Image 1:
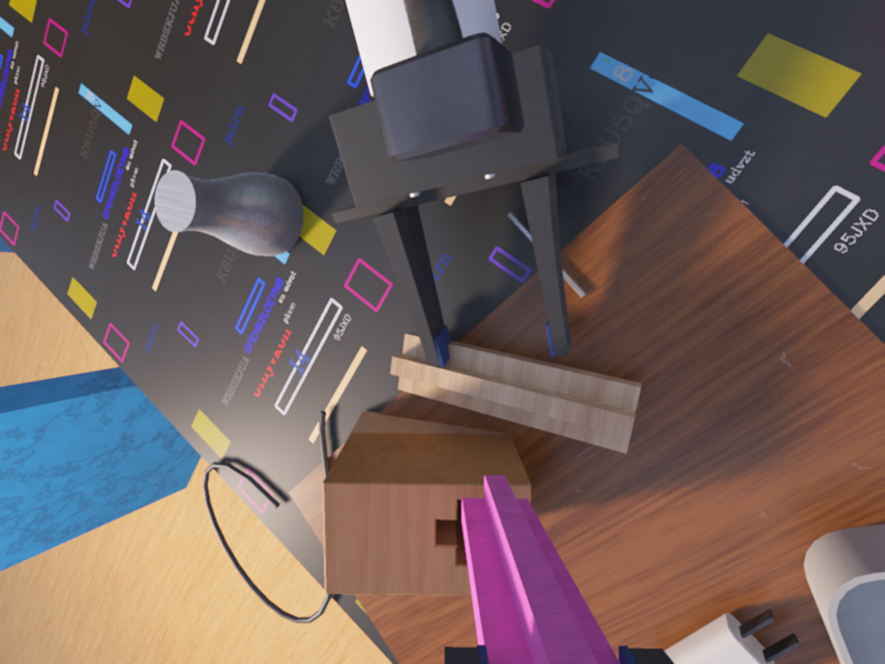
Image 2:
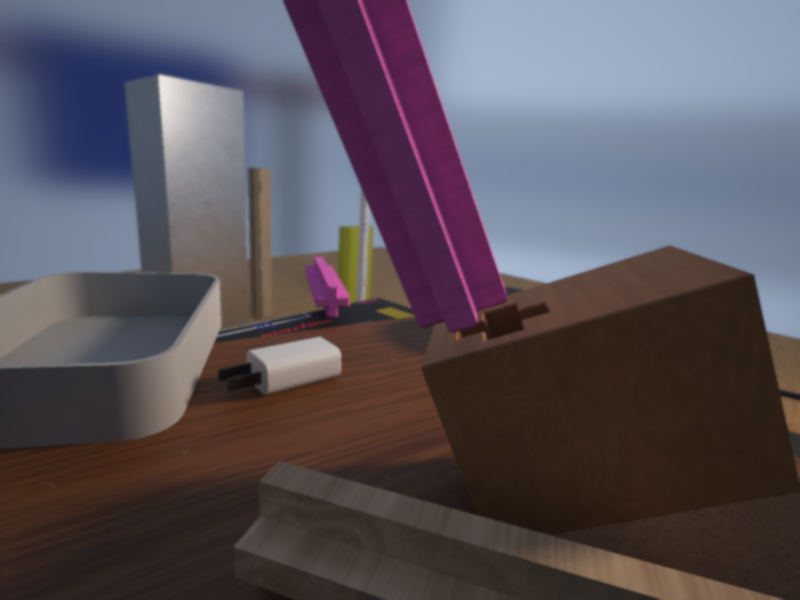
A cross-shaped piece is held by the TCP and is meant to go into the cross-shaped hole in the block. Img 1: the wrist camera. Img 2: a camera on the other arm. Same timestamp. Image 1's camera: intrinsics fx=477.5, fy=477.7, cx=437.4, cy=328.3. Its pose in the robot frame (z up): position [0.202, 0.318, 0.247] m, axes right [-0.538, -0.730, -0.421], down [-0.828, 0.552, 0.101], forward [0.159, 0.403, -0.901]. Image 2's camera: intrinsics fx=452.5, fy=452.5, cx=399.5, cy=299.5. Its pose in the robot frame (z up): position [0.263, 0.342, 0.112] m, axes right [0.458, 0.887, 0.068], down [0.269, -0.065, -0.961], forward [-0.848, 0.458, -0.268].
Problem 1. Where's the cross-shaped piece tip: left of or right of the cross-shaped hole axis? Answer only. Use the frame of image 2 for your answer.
Left

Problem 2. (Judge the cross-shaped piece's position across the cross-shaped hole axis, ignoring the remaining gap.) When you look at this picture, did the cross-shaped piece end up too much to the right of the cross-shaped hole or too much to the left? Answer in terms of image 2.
left

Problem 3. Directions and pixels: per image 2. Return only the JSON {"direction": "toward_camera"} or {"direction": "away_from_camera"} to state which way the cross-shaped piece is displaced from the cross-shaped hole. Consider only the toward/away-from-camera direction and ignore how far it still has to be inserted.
{"direction": "toward_camera"}

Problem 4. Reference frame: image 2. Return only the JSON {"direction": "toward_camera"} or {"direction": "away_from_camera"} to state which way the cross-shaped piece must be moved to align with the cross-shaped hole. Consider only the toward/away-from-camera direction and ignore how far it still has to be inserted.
{"direction": "away_from_camera"}

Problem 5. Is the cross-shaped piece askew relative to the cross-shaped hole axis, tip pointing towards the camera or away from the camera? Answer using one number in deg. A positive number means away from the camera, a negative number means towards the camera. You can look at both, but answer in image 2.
+8

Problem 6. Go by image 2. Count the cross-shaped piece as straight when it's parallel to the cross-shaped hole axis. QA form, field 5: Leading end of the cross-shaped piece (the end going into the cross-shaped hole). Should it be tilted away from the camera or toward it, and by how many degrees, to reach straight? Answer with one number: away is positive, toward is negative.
-8°

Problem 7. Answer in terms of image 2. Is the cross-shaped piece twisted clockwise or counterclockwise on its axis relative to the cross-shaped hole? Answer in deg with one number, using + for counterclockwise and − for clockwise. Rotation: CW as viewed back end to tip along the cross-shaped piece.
0
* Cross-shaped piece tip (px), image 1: [494, 507]
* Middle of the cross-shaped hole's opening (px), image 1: [470, 533]
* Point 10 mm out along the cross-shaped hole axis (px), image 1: [471, 546]
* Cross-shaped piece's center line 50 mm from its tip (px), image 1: [514, 567]
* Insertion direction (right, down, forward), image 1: [0.01, -0.11, 0.99]
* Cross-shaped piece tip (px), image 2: [463, 311]
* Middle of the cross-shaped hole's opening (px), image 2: [501, 320]
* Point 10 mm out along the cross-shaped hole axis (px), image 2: [491, 291]
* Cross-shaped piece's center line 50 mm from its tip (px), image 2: [398, 140]
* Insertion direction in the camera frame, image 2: [0.35, 0.92, 0.18]
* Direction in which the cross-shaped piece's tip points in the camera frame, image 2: [0.37, 0.87, 0.31]
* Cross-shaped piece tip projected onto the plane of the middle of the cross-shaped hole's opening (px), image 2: [475, 346]
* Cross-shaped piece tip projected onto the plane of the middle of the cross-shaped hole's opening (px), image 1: [491, 494]

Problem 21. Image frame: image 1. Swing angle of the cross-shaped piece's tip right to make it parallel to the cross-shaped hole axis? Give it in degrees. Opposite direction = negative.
+2

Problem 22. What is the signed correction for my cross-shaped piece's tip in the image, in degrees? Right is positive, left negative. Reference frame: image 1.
2°
